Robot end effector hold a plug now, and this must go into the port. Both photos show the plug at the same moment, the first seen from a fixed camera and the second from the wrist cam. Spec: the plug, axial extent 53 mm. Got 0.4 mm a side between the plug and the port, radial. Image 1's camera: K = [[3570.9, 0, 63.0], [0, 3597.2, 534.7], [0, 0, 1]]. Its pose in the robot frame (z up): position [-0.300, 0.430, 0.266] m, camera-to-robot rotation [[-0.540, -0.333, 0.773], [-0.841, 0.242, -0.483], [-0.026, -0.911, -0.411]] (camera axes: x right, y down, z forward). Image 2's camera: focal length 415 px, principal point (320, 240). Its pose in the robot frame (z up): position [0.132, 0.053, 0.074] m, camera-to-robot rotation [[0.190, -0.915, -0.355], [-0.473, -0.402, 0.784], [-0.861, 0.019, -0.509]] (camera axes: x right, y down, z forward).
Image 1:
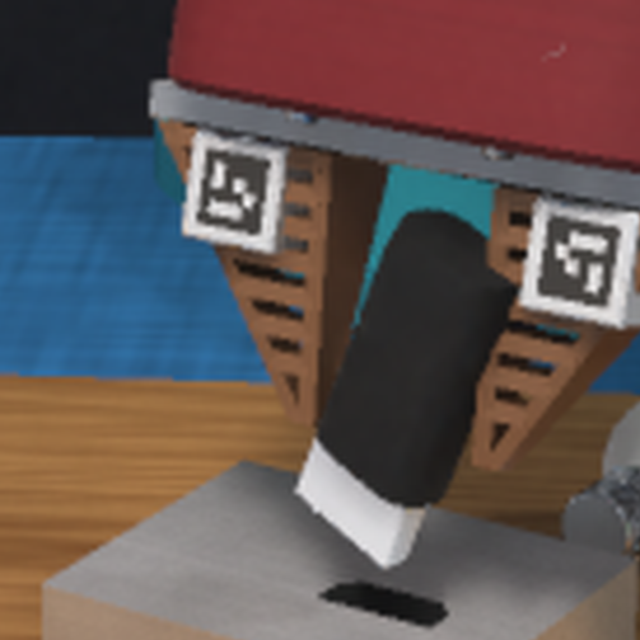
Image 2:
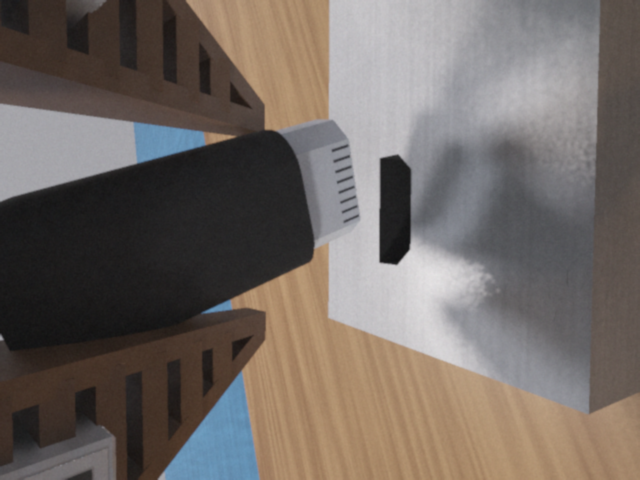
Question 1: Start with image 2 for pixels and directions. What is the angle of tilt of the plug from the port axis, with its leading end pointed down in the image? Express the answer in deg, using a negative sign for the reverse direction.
-20
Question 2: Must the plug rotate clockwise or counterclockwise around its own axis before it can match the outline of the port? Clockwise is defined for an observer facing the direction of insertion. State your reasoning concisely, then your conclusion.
Across its leading end, its midline runs from (331, 119) to (349, 230)
Matched to the port, that would run from (324, 120) to (356, 232)
So it's rolled about 12° clockwise
Answer: counterclockwise
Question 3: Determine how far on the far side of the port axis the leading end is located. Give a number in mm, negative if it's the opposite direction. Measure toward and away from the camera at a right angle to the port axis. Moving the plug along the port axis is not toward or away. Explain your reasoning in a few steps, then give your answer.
Image 2: leading end at (340, 178), port at (394, 210)
Image 1: leading end at (357, 524), port at (387, 602)
Let g be the gap along the axis, d the offset away from image 2's camera, and s the offset downward in image 2
s ≈ -5.5 mm
In image 2 it looks 9.7 mm out along the axis: 0.76 g + 0.65 d + 0.03 s = 9.7
In image 1 it looks 12.4 mm out along the axis: 0.9 g - 0.35 d - 0.25 s = 12.4
Solving: g = 12.5 mm, d = 0.6 mm
Answer: 0.6
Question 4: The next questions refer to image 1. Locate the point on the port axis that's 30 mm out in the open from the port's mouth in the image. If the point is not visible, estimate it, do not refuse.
(389, 428)
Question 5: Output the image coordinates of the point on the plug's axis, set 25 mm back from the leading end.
(406, 397)
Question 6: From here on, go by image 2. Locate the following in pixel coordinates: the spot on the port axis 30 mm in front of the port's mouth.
(249, 206)
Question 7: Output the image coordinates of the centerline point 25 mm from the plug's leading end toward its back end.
(212, 225)
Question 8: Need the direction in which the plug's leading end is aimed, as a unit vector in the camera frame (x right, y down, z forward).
[0.81, -0.36, 0.47]
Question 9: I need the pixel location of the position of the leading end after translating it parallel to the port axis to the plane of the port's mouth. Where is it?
(393, 181)
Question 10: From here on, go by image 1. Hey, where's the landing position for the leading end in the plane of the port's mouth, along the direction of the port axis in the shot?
(357, 595)
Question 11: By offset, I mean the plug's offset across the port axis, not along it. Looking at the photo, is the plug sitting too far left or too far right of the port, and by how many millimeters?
Too far left, 4.9 mm
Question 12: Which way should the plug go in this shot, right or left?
It should go right.
